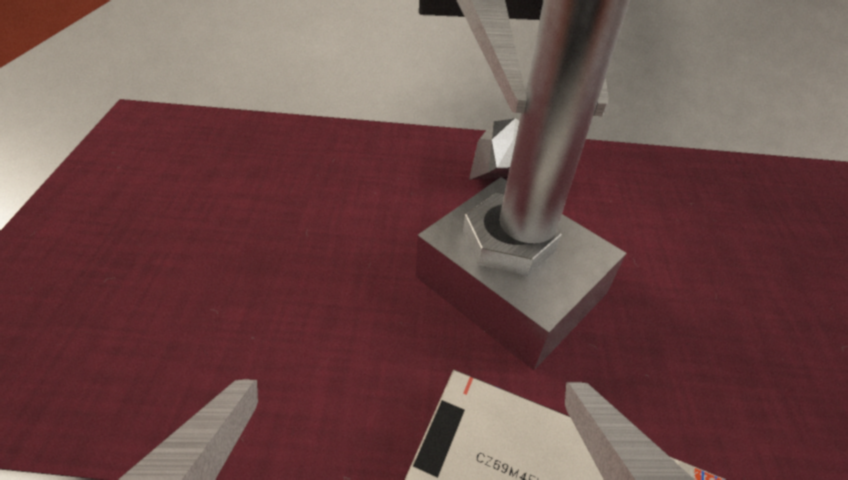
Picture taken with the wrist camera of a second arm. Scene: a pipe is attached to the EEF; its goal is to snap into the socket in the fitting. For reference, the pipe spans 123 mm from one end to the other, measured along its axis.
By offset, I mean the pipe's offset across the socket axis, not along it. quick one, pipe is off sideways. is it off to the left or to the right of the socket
to the right
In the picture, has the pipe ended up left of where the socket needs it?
No
